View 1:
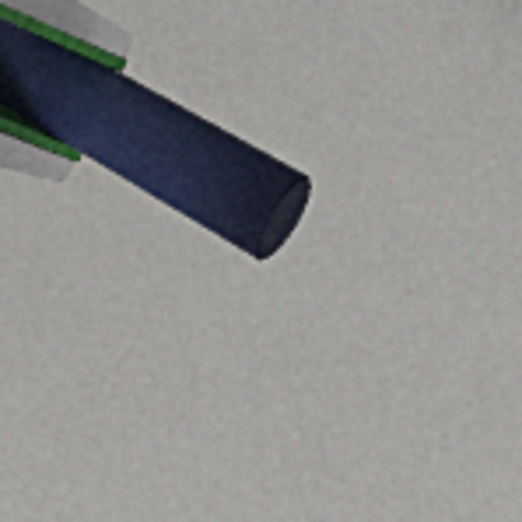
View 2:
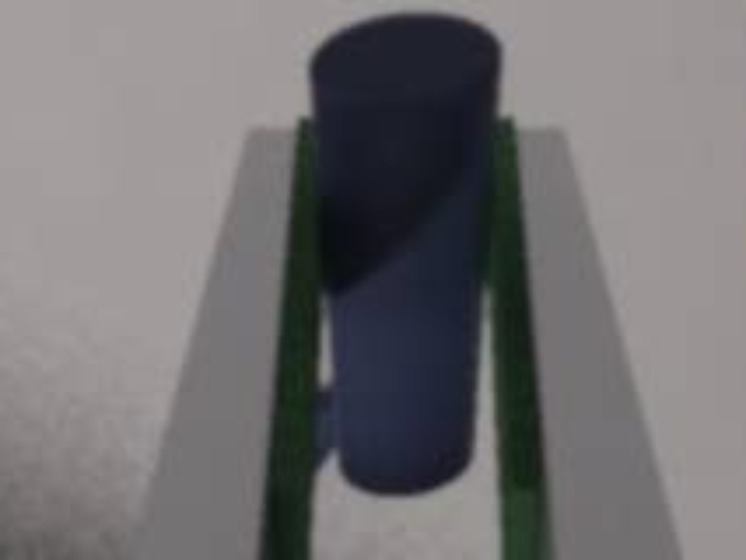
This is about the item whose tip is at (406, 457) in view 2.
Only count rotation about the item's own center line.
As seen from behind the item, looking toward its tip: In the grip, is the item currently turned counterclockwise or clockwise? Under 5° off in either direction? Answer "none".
Counterclockwise
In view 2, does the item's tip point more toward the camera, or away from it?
Away
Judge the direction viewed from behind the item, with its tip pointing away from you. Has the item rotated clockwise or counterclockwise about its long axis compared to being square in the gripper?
Counterclockwise
